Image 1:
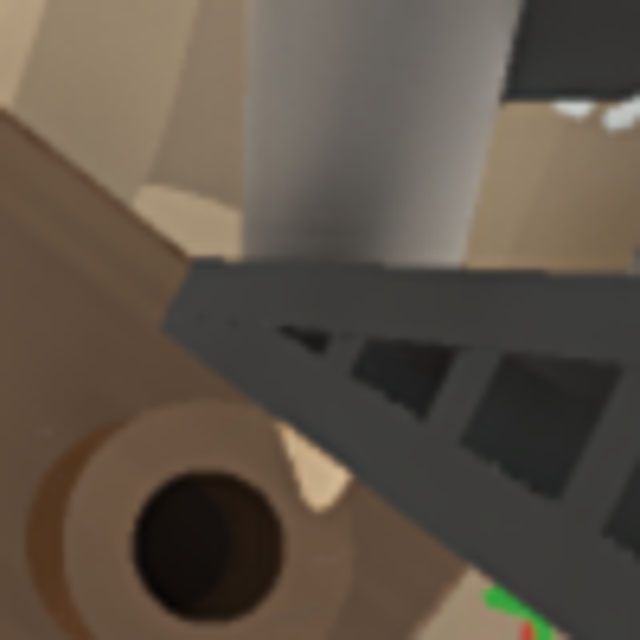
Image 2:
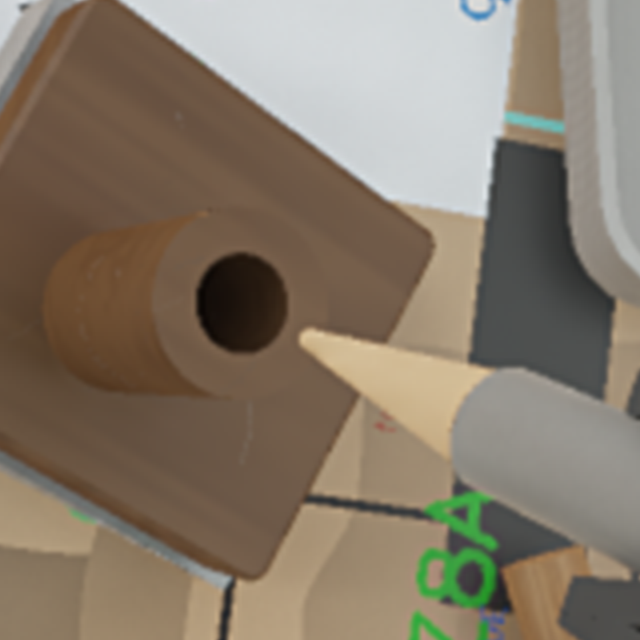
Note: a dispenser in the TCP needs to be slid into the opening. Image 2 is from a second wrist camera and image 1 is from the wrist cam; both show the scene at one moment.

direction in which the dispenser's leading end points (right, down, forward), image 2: [-0.59, -0.34, 0.73]
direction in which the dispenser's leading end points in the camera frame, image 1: [0.12, 0.41, 0.90]
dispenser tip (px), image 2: (307, 338)
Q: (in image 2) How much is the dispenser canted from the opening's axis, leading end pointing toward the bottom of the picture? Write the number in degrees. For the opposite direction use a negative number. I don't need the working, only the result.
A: -16
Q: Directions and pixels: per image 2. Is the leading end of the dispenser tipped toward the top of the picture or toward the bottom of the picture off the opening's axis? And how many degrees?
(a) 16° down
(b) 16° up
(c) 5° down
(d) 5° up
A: b
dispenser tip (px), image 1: (319, 494)
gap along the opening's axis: 23 mm
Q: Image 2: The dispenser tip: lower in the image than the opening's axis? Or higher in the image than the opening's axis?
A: lower
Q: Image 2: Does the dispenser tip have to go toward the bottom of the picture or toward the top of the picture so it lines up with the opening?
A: up
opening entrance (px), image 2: (242, 303)
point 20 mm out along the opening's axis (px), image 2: (324, 298)
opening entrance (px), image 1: (208, 546)
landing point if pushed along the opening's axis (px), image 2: (214, 340)
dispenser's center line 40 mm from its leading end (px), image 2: (595, 474)
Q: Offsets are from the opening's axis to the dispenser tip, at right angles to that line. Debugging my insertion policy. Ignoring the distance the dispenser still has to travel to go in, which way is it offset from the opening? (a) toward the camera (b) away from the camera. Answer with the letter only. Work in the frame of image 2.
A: a
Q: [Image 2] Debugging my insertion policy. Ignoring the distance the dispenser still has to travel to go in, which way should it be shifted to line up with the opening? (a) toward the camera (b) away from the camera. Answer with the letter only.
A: b
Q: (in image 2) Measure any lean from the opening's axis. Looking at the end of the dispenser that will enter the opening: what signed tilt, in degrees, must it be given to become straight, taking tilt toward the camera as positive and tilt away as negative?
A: -9°
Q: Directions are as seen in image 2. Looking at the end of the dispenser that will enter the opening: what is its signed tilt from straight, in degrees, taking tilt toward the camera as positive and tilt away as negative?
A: 9°
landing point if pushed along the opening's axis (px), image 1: (261, 497)
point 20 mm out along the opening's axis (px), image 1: (251, 550)
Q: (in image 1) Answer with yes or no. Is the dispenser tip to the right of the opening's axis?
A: yes
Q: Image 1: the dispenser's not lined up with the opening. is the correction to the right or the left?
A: to the left
